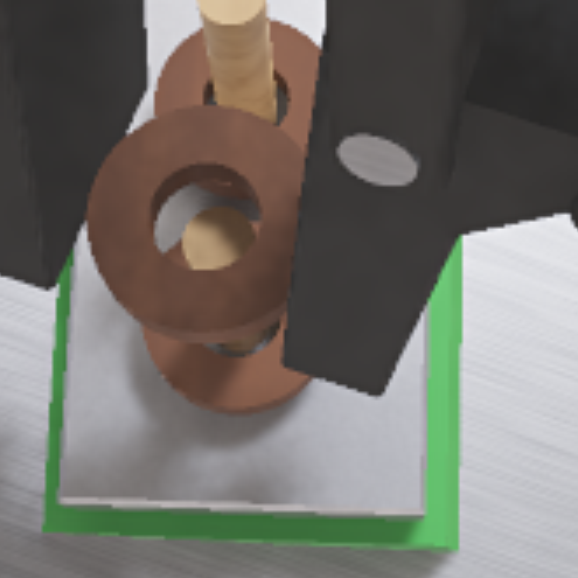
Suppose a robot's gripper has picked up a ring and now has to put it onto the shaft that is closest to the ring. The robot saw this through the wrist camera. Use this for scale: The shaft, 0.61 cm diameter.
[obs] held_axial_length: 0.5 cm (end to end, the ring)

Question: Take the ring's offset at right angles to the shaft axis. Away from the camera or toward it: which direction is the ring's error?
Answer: Away from the camera.
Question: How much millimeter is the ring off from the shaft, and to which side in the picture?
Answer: 0.6 mm to the left
